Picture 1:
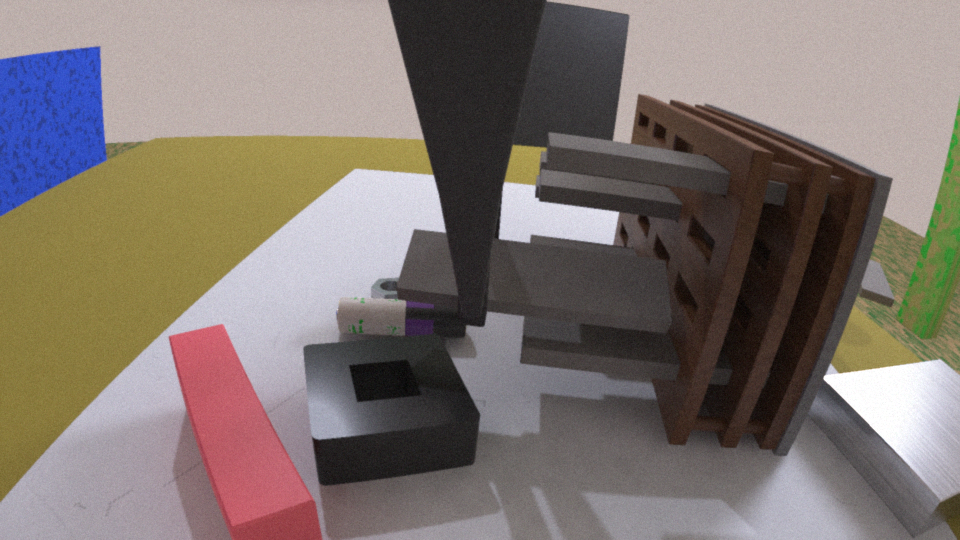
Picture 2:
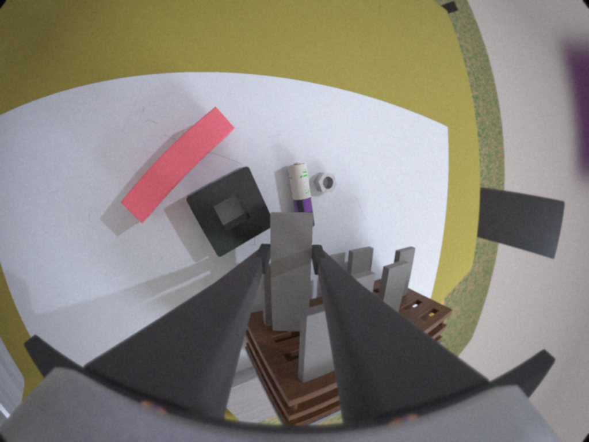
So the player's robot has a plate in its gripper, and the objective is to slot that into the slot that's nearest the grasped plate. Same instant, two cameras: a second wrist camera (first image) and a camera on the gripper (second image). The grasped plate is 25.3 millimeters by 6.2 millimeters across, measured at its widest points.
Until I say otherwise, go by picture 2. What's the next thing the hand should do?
Roll the plate 26 deg anticlockwise, as seen from its back end. Then push it straight in.
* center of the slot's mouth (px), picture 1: x=684, y=298
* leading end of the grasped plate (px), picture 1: x=666, y=295
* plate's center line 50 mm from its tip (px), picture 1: x=515, y=276
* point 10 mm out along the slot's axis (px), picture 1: x=656, y=294
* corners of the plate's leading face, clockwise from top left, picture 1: x=666, y=260, x=672, y=322, x=666, y=333, x=660, y=272
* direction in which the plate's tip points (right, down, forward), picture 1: [0.99, 0.12, -0.06]
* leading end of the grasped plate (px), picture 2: x=290, y=328
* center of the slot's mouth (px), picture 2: x=290, y=335
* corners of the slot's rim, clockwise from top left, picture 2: x=272, y=336, x=303, y=328, x=307, y=333, x=275, y=342
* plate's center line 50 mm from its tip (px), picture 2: x=290, y=267
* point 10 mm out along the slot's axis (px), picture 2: x=290, y=325
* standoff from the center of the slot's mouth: 6.4 mm
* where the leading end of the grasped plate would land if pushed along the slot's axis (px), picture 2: x=290, y=335
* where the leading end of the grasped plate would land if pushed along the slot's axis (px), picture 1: x=684, y=298
